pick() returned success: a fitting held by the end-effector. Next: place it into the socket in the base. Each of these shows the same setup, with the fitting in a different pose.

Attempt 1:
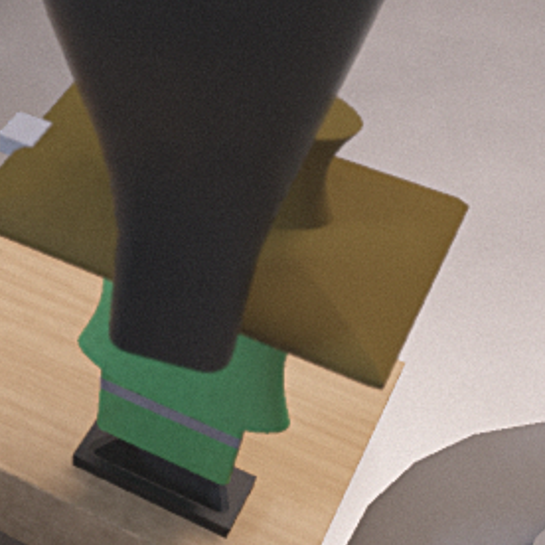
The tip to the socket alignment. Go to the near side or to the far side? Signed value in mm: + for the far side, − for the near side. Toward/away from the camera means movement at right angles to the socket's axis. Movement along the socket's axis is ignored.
-0.1
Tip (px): [167, 443]
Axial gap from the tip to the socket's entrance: 6.8 mm

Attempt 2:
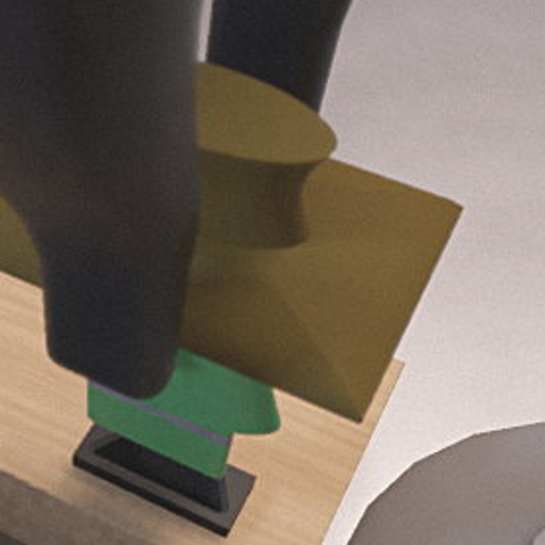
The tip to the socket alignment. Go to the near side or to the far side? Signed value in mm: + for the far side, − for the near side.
1.8
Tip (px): [160, 435]
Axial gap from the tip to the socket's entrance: 11.4 mm

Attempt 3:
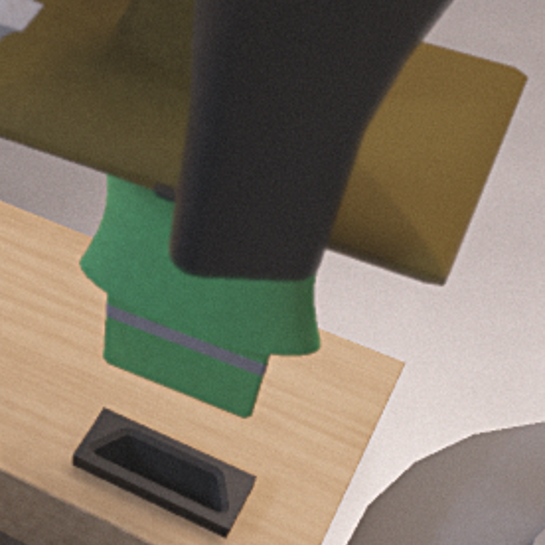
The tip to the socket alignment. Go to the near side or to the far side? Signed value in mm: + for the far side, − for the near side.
0.0
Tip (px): [182, 376]
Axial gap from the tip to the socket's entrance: 25.3 mm

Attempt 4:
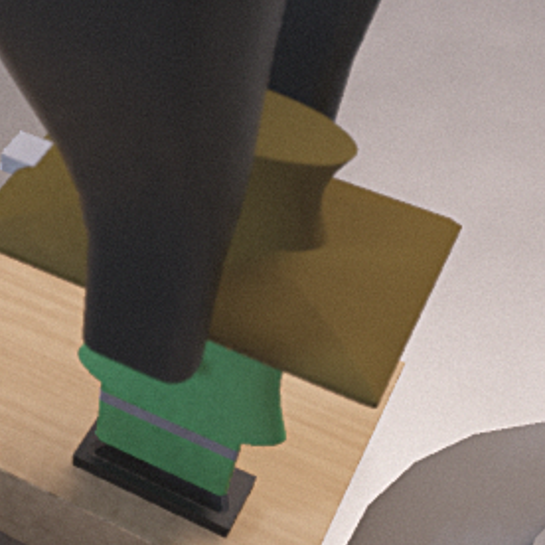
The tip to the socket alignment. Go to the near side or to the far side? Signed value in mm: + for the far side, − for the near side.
0.0
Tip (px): [166, 454]
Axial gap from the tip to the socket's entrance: 3.6 mm

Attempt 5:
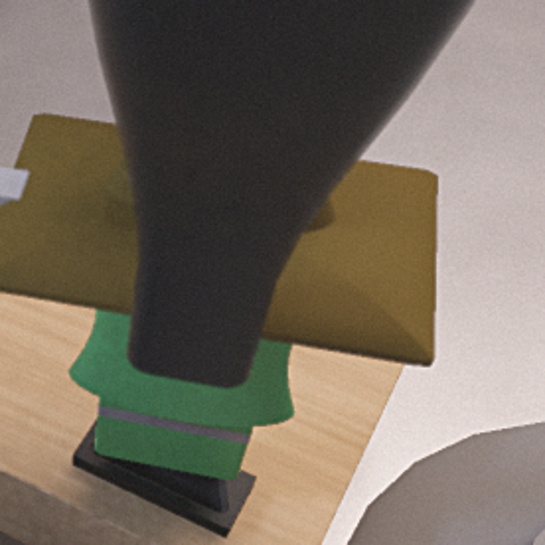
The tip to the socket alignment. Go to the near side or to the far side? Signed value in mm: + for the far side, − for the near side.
0.0
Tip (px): [167, 452]
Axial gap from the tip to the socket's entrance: 4.2 mm

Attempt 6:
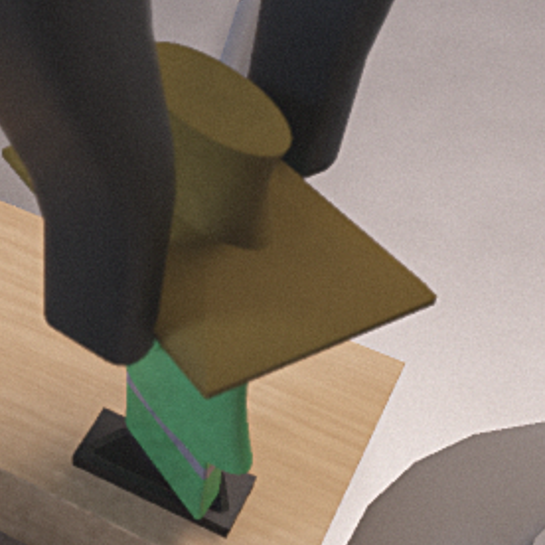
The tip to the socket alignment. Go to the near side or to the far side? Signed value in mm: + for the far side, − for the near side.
0.5
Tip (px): [175, 464]
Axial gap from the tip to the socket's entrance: 1.8 mm
